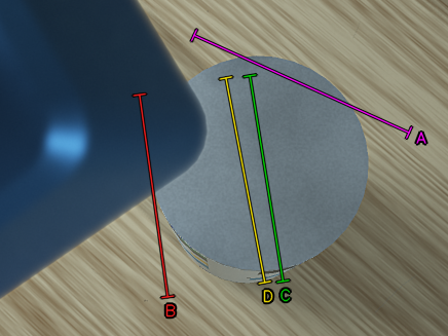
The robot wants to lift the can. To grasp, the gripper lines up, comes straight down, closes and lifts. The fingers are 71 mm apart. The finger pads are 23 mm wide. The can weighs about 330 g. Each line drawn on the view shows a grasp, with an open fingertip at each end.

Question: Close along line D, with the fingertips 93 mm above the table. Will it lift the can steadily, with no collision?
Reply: Yes
